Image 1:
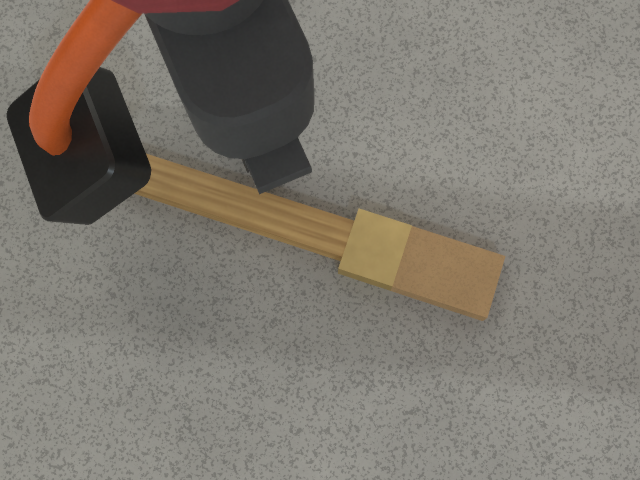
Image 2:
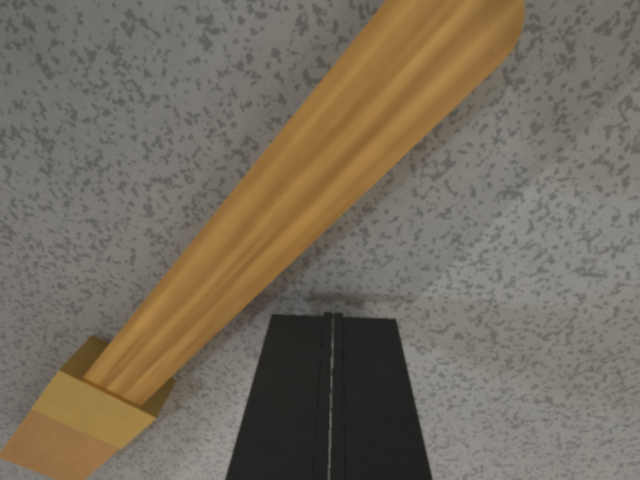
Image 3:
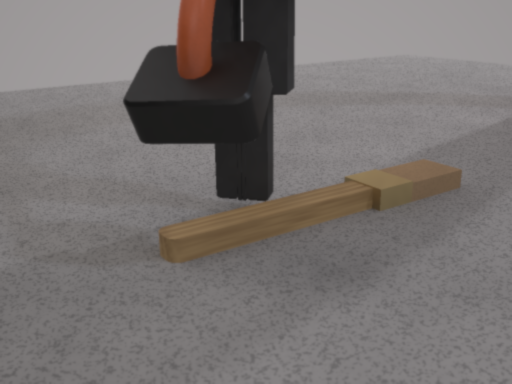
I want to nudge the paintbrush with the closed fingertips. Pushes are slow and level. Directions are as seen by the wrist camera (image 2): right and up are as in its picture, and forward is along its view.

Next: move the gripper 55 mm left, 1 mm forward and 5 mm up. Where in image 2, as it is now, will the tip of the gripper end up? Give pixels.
[120, 313]

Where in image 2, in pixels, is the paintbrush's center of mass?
[146, 350]

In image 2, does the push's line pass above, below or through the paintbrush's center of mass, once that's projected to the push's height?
Above it

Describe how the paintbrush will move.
It slides, and turns counterclockwise by about 25° (seen from above).
